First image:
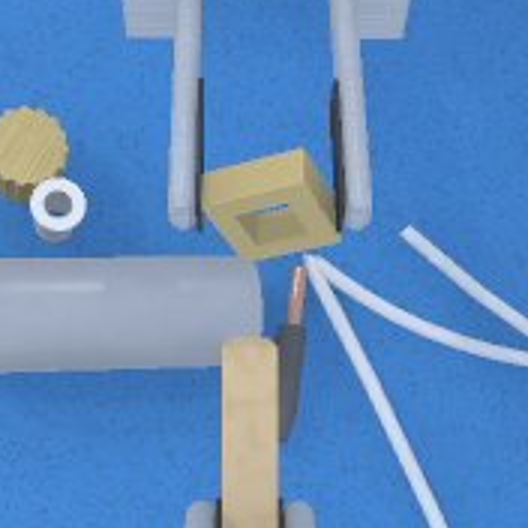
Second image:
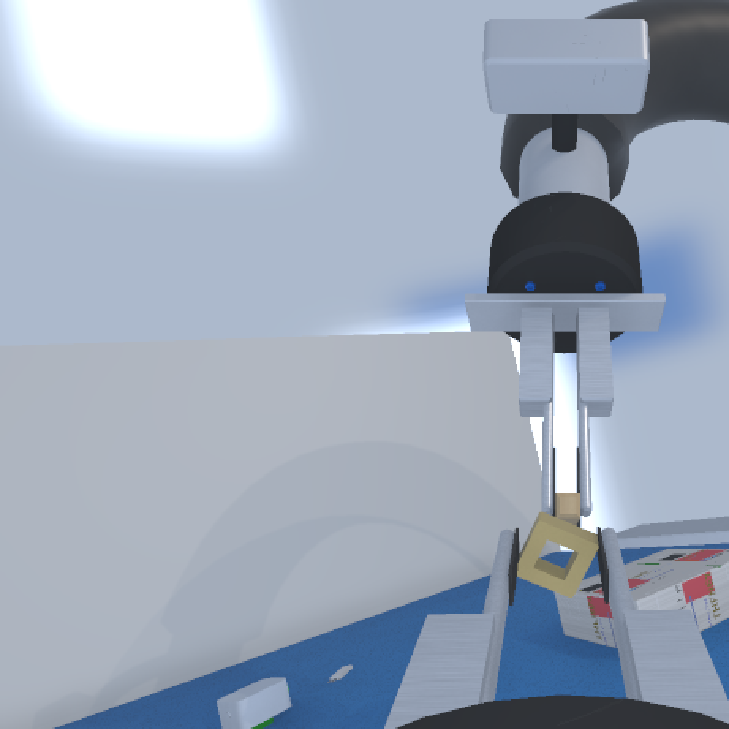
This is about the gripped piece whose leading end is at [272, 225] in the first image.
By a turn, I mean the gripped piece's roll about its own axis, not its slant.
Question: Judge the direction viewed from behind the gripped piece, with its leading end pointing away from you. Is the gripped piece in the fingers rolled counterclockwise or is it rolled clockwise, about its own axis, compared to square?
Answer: Clockwise

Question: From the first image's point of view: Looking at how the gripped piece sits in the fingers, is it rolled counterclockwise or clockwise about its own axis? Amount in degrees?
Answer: 24.7° counterclockwise

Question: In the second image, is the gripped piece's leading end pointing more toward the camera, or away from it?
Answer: Away

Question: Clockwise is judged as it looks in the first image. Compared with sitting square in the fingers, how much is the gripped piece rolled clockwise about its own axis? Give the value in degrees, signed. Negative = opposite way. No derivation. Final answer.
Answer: -24.7
